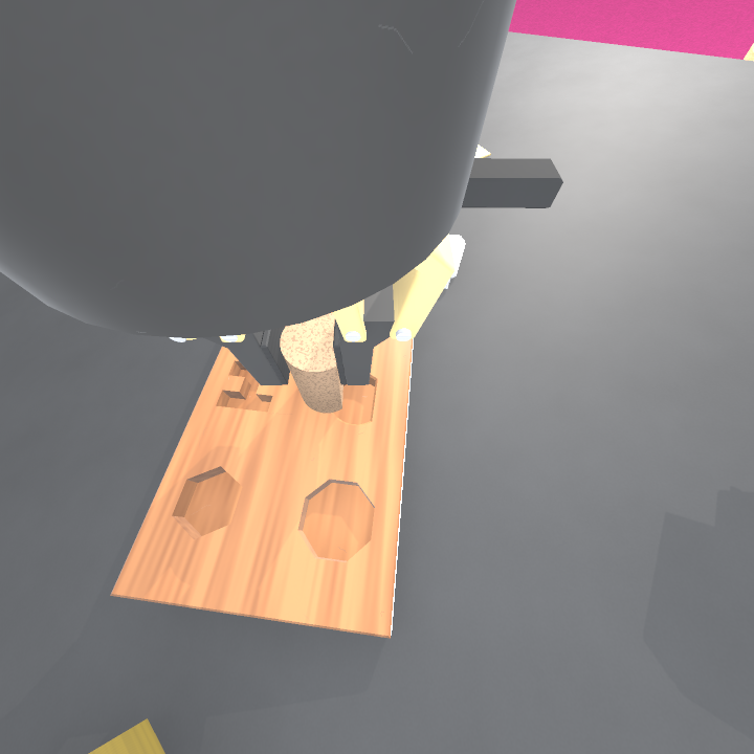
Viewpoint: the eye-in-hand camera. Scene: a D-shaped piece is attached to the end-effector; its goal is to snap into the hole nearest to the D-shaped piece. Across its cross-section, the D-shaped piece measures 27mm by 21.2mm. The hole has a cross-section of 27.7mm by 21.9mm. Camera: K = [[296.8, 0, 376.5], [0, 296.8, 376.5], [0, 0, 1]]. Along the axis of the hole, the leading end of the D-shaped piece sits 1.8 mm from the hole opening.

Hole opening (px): [357, 397]
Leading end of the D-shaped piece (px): [328, 387]
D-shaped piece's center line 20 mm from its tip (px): [323, 369]
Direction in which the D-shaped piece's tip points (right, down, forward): [-0.05, 0.44, 0.90]
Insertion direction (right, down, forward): [-0.01, 0.48, 0.88]
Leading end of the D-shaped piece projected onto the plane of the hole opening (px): [328, 389]
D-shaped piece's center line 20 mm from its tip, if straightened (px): [322, 367]

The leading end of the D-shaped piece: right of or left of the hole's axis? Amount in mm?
13.3 mm left

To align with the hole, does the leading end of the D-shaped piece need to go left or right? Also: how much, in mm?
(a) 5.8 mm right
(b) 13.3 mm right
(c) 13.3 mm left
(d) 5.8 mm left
b

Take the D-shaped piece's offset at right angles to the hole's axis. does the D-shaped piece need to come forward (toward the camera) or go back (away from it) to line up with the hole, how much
forward, 7.9 mm

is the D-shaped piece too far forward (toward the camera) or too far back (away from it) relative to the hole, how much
too far back, 7.9 mm

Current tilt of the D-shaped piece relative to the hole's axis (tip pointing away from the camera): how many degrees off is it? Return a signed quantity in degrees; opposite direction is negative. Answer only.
3

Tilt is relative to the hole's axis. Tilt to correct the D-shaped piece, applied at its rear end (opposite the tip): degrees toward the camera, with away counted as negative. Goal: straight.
-3°

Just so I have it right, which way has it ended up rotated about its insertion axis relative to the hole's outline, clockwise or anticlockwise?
Anticlockwise

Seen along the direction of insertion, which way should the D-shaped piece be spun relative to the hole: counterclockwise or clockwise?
It should be spun clockwise.

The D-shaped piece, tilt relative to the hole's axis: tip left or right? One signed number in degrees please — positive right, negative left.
-2
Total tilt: 3°
